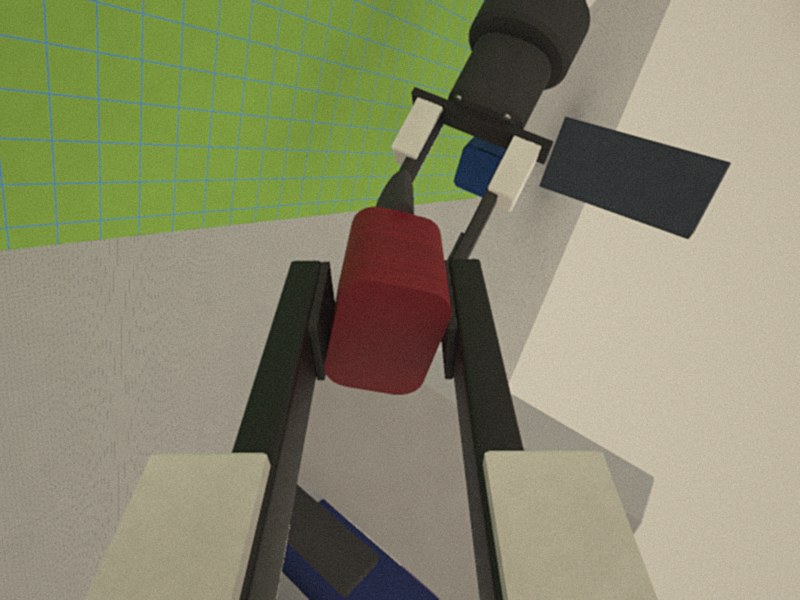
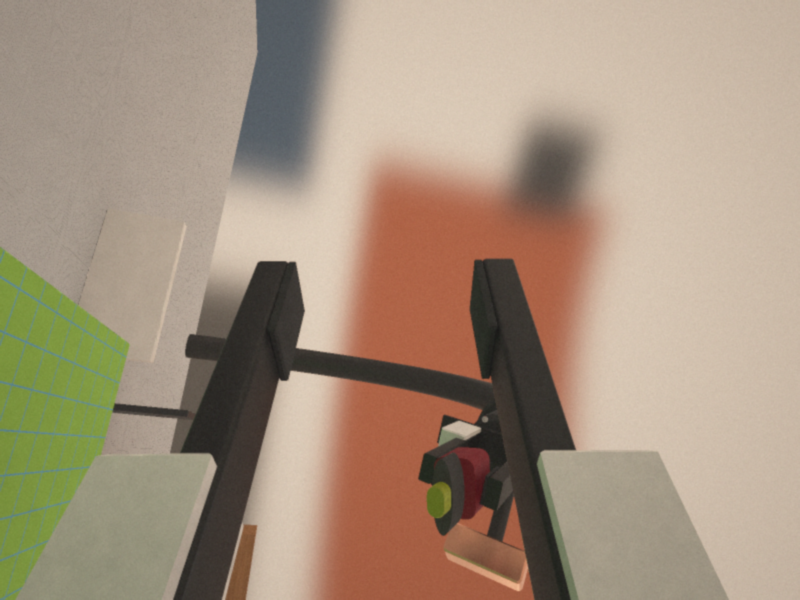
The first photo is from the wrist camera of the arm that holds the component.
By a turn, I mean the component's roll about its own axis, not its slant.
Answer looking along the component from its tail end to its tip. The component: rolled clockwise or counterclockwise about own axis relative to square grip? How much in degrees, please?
15° clockwise
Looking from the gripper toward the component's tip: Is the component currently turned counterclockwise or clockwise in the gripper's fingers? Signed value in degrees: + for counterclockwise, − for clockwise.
-15
